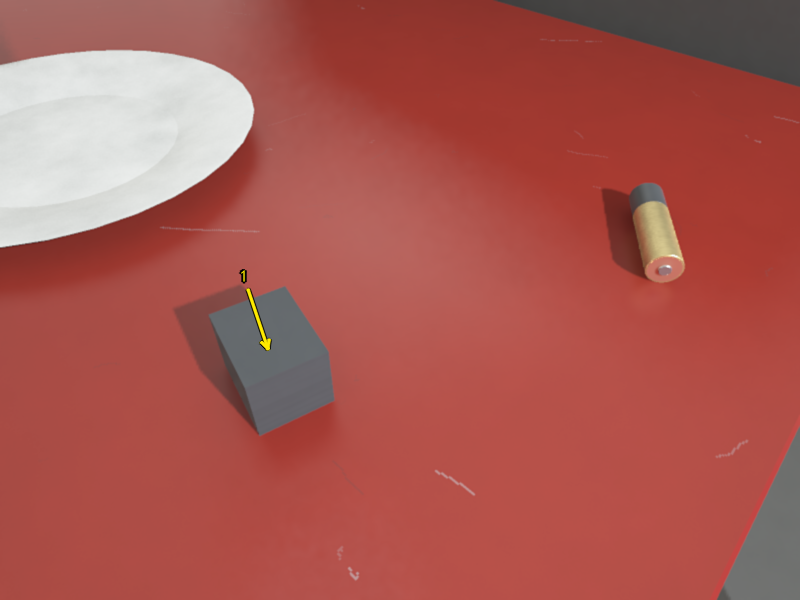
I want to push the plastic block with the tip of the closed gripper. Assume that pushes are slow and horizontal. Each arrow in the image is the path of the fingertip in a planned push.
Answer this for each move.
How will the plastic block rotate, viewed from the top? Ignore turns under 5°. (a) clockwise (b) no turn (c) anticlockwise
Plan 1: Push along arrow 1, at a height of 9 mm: b
